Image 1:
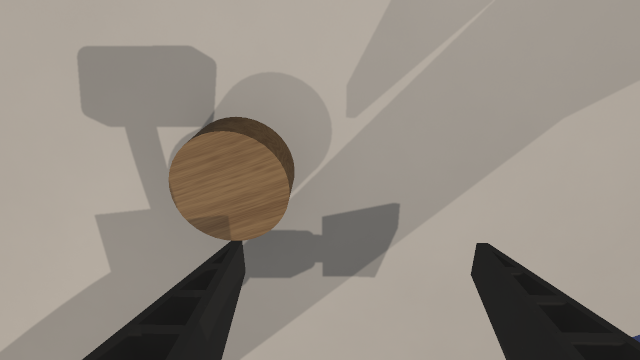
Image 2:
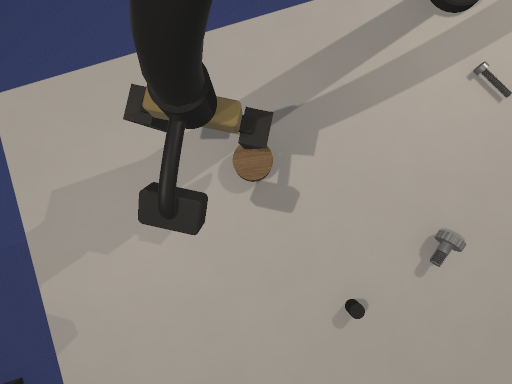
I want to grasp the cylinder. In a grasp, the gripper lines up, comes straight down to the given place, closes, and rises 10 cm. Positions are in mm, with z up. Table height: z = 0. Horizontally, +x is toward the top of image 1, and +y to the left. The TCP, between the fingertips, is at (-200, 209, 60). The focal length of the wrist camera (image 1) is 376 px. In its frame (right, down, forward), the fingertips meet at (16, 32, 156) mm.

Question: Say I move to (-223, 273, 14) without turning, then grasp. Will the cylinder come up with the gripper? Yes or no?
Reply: No
